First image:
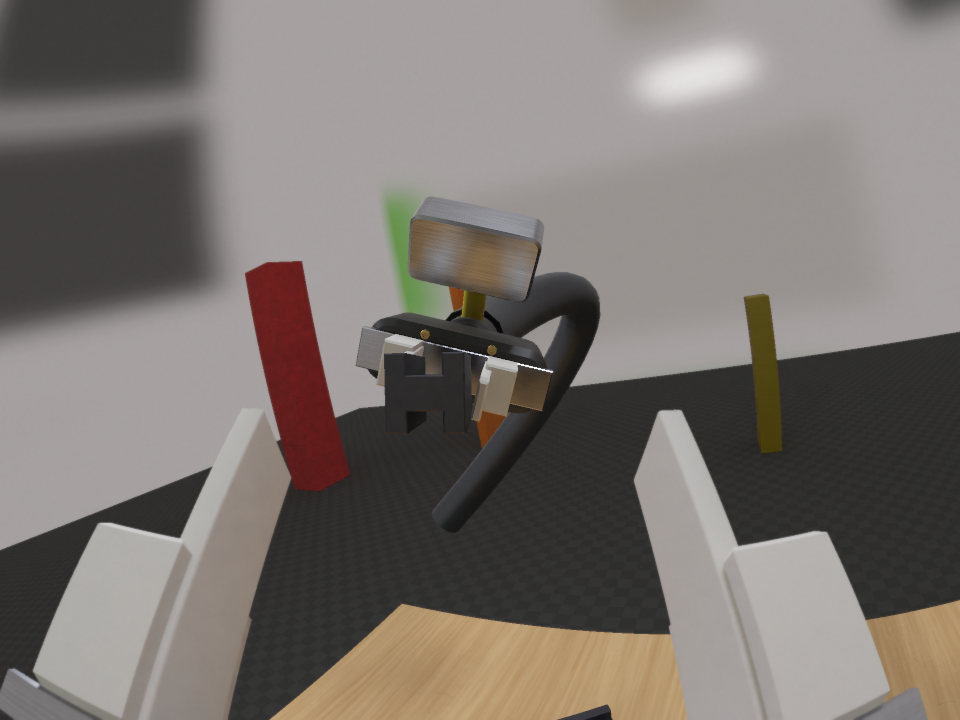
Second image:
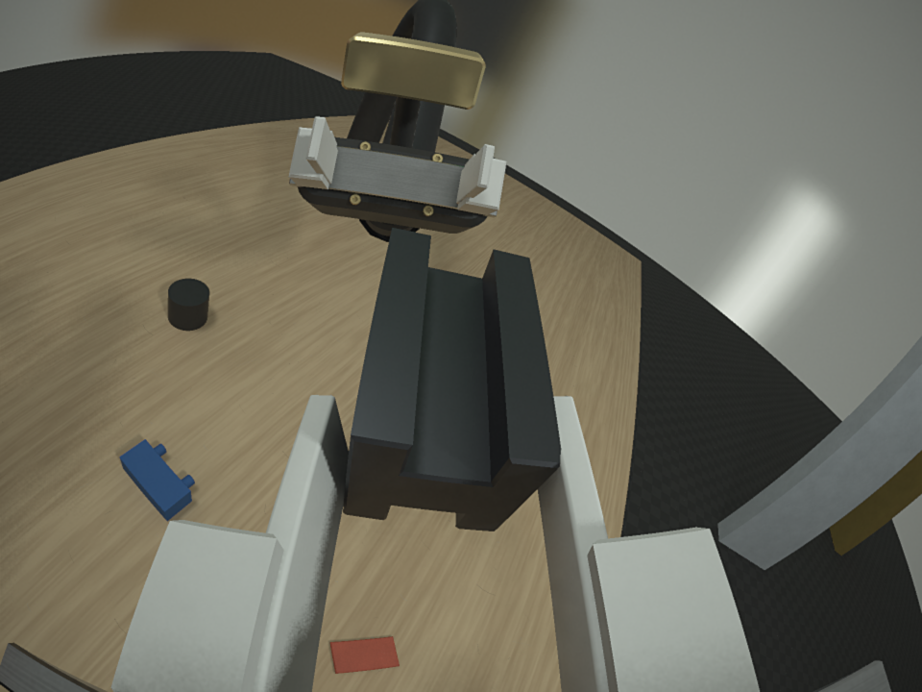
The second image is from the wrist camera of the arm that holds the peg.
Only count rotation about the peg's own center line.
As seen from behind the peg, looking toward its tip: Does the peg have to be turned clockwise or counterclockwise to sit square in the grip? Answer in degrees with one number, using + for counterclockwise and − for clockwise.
14

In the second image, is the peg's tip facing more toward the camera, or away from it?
away

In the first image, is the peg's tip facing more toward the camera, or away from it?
toward

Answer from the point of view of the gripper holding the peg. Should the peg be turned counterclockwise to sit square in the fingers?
yes

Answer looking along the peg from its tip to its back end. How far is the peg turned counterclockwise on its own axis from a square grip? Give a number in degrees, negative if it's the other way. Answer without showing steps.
14
